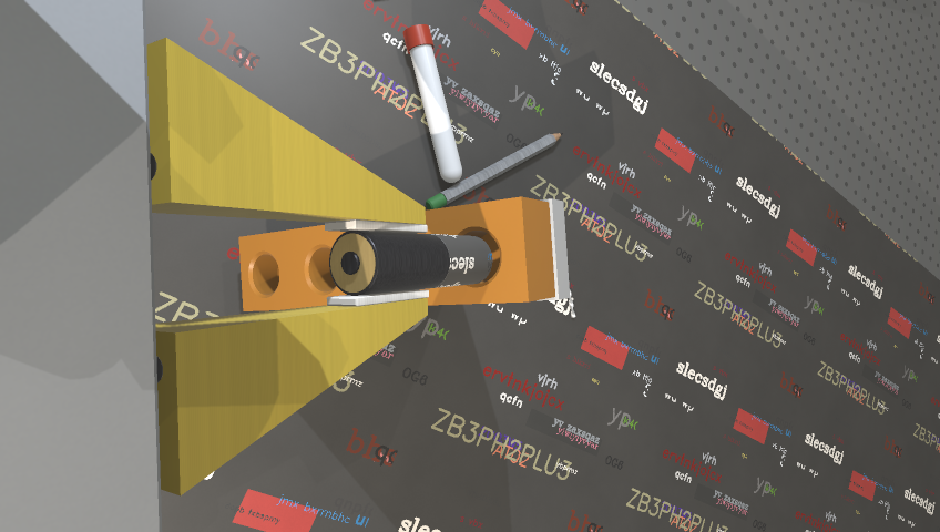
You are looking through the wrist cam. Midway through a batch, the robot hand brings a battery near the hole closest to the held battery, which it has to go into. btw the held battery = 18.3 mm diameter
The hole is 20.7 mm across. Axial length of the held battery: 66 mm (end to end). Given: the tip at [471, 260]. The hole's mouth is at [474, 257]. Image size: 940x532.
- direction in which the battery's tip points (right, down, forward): [0.51, -0.02, 0.86]
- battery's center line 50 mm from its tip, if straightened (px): [387, 262]
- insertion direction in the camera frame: [0.51, -0.02, 0.86]
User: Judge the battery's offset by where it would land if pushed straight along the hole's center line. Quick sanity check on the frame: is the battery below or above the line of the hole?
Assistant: Below
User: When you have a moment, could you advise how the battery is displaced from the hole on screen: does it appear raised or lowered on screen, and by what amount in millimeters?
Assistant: Lowered, 1.1 mm
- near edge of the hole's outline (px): [498, 256]
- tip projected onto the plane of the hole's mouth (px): [476, 259]
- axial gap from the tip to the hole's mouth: 0.31 cm
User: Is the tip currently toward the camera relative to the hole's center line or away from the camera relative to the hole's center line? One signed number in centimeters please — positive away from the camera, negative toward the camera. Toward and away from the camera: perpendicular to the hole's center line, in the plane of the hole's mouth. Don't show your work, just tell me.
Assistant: -0.06
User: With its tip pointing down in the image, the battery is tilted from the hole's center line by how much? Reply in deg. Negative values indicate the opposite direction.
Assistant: 0
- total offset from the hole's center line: 0.13 cm
